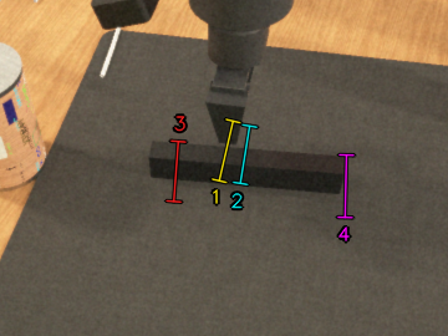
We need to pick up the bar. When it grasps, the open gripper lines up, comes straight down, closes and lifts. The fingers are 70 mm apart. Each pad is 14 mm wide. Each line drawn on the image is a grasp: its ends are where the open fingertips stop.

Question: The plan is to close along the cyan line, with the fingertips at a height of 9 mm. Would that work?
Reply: Yes.
